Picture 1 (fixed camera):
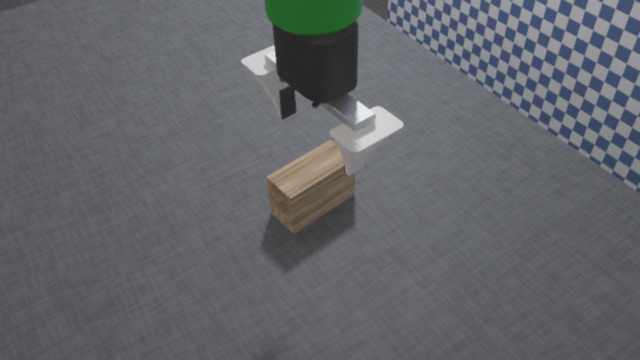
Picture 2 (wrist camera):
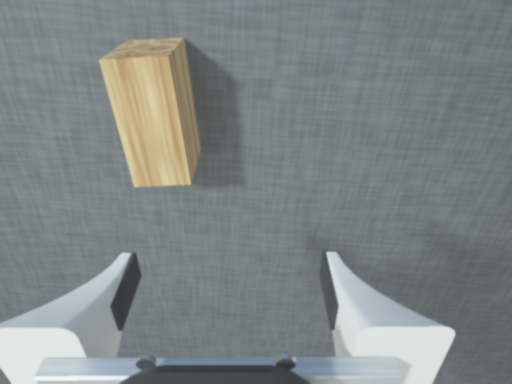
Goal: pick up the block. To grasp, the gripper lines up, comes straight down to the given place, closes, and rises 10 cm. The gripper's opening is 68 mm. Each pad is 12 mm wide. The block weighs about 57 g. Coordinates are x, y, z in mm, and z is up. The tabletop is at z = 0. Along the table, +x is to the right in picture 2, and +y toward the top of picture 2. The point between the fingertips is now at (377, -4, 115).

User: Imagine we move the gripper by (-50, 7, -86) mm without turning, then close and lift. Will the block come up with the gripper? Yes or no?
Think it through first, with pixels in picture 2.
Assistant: Open fingertips: (88, 145) and (209, 144)
Their height above the table: 30 mm
Way in: clear.
The fingers overlap it by 14 mm from their tips.
Width at the pads: 32 mm
Once gripped, the pads press on it head-on.
Weight: about 57 g
Center of mass: (159, 112), 16 mm horizontally from the middle of where it's gripped
The pads can hold that.
Answer: Yes
